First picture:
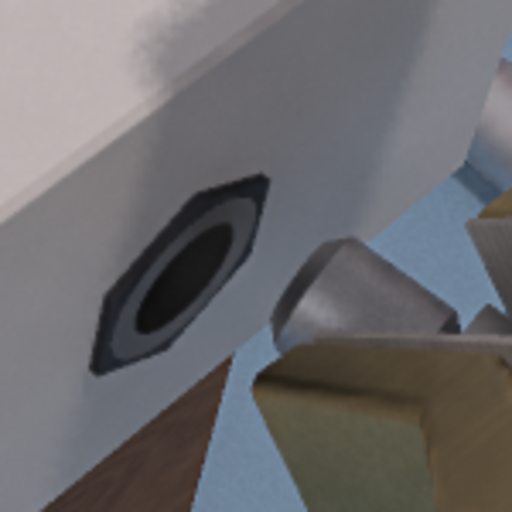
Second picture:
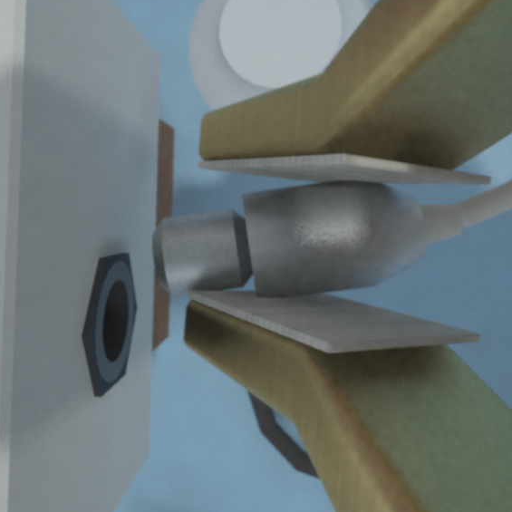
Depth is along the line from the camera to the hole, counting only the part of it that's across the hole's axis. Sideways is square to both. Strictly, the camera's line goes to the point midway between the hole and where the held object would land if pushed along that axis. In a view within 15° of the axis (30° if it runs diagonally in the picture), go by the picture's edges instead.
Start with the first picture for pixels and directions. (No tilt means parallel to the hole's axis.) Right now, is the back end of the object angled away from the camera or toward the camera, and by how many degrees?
Away from the camera, 9 degrees
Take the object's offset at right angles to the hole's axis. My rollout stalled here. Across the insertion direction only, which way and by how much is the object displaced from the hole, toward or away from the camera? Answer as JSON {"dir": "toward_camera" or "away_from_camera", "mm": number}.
{"dir": "away_from_camera", "mm": 7.4}
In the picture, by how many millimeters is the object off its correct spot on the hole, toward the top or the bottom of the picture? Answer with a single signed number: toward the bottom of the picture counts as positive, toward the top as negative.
-6.3 mm
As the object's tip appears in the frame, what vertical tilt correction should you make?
Tip tilted up
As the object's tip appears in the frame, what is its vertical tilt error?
Tip tilted down
